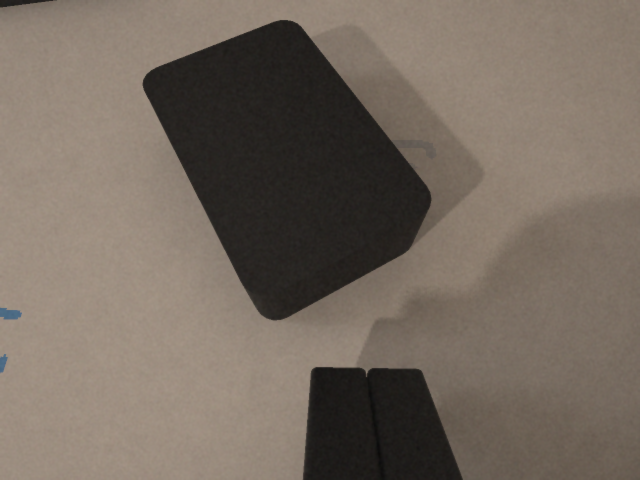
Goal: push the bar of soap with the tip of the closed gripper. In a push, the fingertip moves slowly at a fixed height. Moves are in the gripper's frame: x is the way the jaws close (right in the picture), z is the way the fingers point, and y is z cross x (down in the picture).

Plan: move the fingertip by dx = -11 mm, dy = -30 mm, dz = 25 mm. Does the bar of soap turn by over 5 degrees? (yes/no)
no

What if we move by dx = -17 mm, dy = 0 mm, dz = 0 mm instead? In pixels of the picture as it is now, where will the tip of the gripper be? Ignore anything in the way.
(297, 384)

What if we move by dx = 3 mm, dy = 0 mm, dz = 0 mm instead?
(378, 386)

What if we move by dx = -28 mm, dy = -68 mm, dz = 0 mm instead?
(244, 101)
